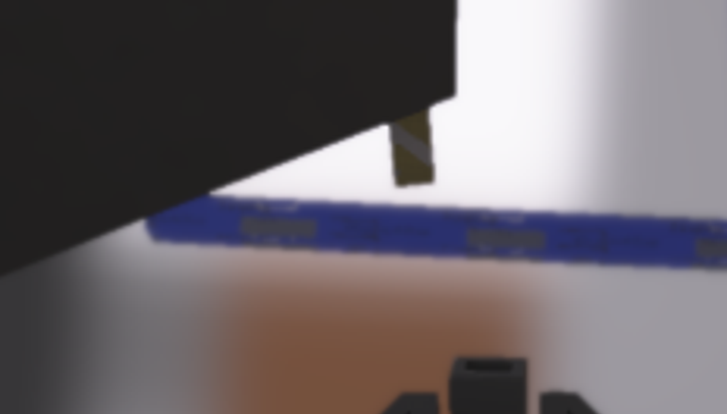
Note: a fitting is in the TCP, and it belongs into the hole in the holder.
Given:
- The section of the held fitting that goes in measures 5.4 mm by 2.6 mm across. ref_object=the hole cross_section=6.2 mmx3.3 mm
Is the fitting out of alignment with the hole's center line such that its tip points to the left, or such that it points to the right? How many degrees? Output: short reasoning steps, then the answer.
Tip at x=414, y=183
10 mm back along its center line: x=408, y=108
If it were straight, that would be at x=413, y=106
The difference has a component of 4.6 px to the left
At about 7.94 px/mm, that's 4.6 / 7.94 = 0.6 mm
Its rear end leans asin(0.6 / 10) = 3° that way, so its tip points to the right
Answer: Right, 3°
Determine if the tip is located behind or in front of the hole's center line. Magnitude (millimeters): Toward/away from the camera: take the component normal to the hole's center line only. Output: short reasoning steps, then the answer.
Tip at x=414, y=183, hole at x=489, y=365
Gap along the axis ≈ 23.0 mm
Pushed straight in, it lands at x=418, y=348
Its miss has a component of 18.9 px away from the viewer
Scale that way ≈ 3.05 px/mm
Offset = 18.9 / 3.05 = 6.2 mm
Answer: Behind, 6.2 mm
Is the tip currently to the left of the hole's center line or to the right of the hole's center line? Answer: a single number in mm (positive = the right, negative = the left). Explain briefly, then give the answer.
Tip at x=414, y=183, hole at x=489, y=365
Gap along the axis ≈ 23.0 mm
Pushed straight in, it lands at x=418, y=348
Its miss has a component of 70.2 px to the left
Scale that way ≈ 7.59 px/mm
Offset = 70.2 / 7.59 = 9.2 mm
Answer: -9.2
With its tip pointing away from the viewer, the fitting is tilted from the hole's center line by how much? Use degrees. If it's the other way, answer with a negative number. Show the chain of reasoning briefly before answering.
Tip at x=414, y=183
10 mm back along its center line: x=408, y=108
If it were straight, that would be at x=413, y=106
The difference has a component of 1.6 px toward the viewer
At about 1.74 px/mm, that's 1.6 / 1.74 = 0.9 mm
Its rear end leans asin(0.9 / 10) = 5° that way, so its tip points away from the viewer
Answer: +5
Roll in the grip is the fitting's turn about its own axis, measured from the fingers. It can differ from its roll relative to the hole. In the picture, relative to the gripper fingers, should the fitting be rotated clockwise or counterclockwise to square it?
It should be rotated counterclockwise.
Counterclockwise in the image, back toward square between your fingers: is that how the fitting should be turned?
Yes
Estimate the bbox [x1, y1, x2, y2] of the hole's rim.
[463, 360, 513, 371]
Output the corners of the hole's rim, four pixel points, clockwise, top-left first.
x=466, y=360, x=513, y=361, x=512, y=371, x=463, y=370
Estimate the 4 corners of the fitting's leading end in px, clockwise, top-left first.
x=392, y=181, x=434, y=177, x=436, y=184, x=394, y=188
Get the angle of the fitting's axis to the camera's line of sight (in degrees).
69°
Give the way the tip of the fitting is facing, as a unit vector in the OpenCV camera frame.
[0.07, 0.93, 0.37]
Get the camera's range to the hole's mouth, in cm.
16.6 cm
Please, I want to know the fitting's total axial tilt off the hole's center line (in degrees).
6°
